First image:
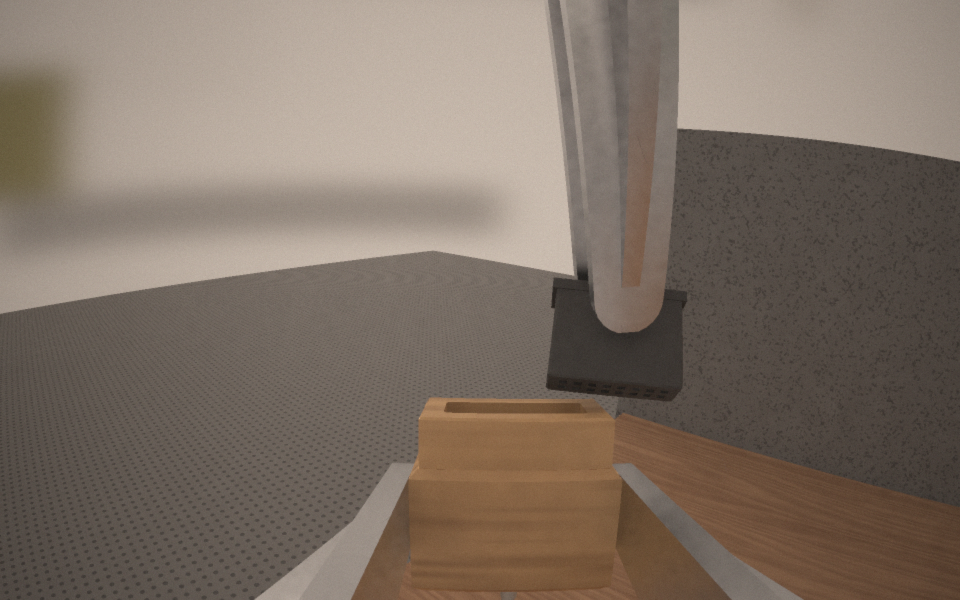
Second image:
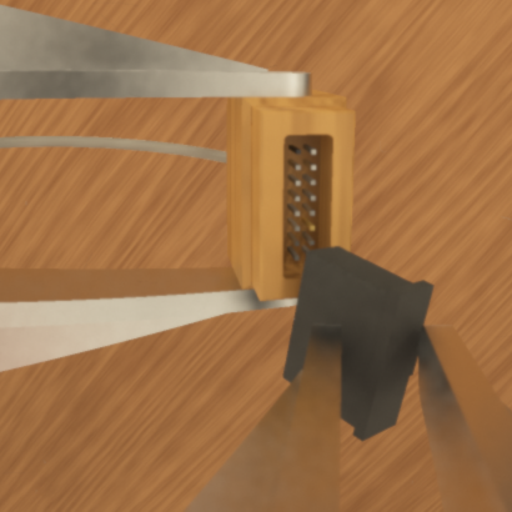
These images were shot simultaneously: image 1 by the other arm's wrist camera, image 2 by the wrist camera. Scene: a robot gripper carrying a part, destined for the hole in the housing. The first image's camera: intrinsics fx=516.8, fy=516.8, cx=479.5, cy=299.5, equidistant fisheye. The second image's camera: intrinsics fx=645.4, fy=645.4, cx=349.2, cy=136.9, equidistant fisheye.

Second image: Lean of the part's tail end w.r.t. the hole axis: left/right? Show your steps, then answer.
Leading end at (309, 313)
10 mm back along its center line: (355, 340)
If it were straight, that would be at (326, 339)
The difference has a component of 31.3 px right
At about 6.51 px/mm, that's 31.3 / 6.51 = 4.8 mm
Its tail end leans asin(4.8 / 10) = 29° that way, so its leading end points left
Final answer: right
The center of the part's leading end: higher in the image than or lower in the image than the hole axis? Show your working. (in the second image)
Leading end at (309, 313), hole at (307, 208)
Gap along the axis ≈ 3.1 mm
Pushed straight in, it lands at (304, 305)
Its miss has a component of 97.5 px down in the image
Scale that way ≈ 5.87 px/mm
Offset = 97.5 / 5.87 = 16.6 mm
Final answer: lower
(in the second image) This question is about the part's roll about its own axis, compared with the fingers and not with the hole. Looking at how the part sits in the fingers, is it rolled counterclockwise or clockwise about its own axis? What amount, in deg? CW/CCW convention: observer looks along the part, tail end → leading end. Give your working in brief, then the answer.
Across its leading end, its midline runs from (297, 373) to (323, 247)
Square in the fingers, that would run from (310, 367) to (308, 251)
So it's rolled about 15° clockwise
Final answer: clockwise, 15°
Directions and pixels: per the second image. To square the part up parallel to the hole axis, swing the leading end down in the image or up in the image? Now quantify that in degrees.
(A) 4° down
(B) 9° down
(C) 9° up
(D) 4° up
B
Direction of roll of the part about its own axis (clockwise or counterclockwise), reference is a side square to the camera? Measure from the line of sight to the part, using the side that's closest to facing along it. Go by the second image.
counterclockwise
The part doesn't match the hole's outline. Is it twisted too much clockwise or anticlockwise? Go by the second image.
clockwise
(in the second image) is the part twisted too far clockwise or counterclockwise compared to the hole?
clockwise
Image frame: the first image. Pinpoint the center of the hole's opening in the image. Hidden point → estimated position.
(515, 407)
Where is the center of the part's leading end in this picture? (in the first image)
(613, 389)
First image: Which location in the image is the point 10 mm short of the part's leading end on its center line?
(616, 336)
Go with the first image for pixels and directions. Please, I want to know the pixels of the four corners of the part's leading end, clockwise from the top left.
(546, 375), (683, 388), (672, 402), (545, 389)
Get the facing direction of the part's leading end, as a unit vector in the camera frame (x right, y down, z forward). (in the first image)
[-0.16, 0.87, -0.46]
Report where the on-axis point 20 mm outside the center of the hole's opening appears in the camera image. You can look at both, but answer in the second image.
(345, 244)
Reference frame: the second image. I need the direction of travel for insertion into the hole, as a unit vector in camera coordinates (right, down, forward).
[-0.31, -0.13, 0.94]
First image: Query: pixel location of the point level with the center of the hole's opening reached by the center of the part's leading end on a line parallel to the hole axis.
(612, 407)
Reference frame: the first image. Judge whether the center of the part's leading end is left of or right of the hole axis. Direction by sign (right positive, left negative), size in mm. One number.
+16.4
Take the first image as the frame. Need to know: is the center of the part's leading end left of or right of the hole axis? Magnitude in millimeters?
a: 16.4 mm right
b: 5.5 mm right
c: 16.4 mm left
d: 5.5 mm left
a
